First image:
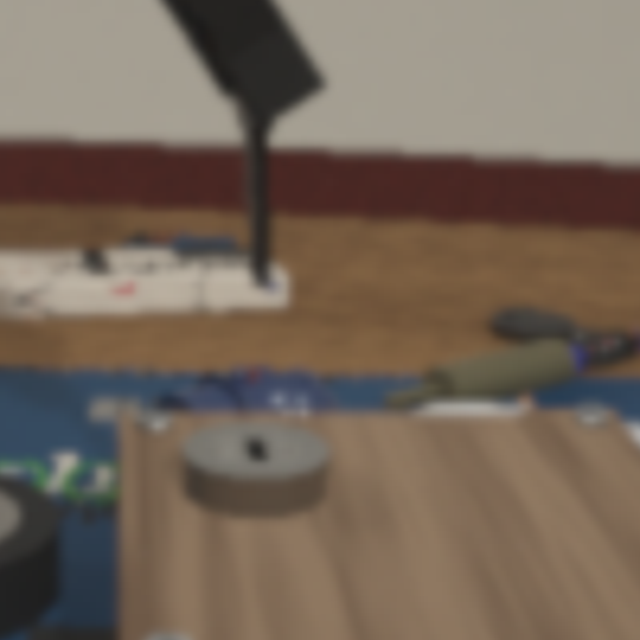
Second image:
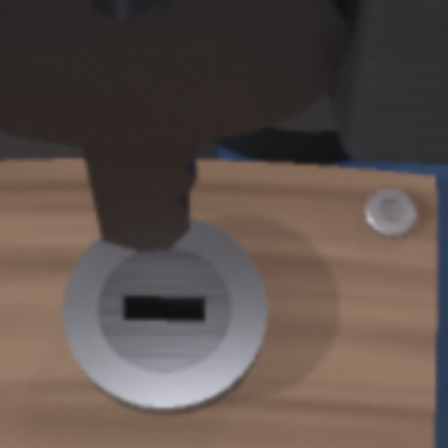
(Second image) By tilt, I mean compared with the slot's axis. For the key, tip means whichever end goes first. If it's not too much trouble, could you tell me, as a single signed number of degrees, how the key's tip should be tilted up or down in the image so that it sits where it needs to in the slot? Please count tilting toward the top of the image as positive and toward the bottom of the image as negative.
+3.6°

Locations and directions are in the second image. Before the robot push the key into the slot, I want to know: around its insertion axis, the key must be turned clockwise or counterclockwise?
Clockwise

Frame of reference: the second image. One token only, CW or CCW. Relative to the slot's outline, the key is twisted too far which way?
CCW

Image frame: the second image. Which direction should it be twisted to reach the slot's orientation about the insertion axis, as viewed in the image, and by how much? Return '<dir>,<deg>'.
clockwise,4.1
